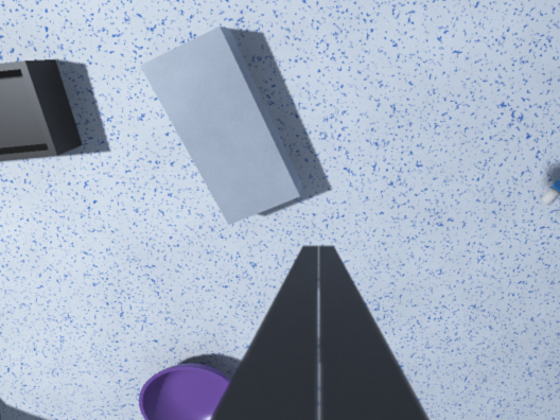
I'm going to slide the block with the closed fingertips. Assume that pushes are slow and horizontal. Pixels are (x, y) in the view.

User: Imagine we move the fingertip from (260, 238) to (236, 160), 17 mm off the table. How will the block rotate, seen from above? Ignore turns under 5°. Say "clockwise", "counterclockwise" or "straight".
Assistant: straight
